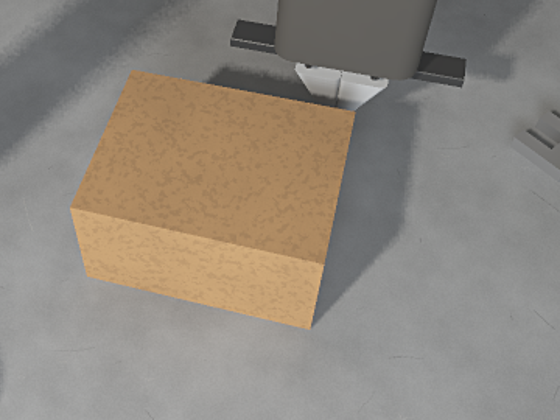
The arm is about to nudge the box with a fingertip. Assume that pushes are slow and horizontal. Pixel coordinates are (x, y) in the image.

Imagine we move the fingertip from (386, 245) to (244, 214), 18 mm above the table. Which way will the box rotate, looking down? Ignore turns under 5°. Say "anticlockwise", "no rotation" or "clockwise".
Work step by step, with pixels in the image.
In the image, it goes mostly left.
The center of mass is at (218, 196). Projected to the push's height, it's at (218, 210).
The push's line passes through the center of mass.
Pushing left, through the center of mass, slides it with almost no turn.
Answer: no rotation
